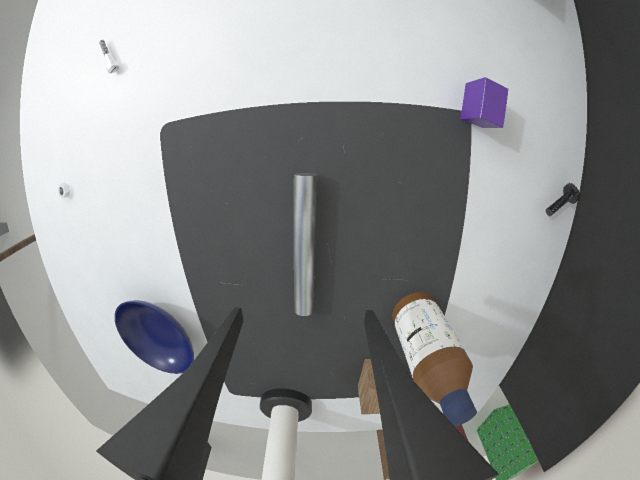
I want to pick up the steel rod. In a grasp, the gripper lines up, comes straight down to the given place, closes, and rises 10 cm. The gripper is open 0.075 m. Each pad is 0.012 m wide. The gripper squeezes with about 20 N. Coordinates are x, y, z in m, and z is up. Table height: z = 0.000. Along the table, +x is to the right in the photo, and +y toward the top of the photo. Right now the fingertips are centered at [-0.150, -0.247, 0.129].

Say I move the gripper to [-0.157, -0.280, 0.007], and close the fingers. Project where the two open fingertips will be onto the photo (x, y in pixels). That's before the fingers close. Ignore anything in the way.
[269, 268] and [339, 268]

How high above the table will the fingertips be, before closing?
0.007 m

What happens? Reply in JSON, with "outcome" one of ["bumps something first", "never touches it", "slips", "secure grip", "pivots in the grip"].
{"outcome": "secure grip"}
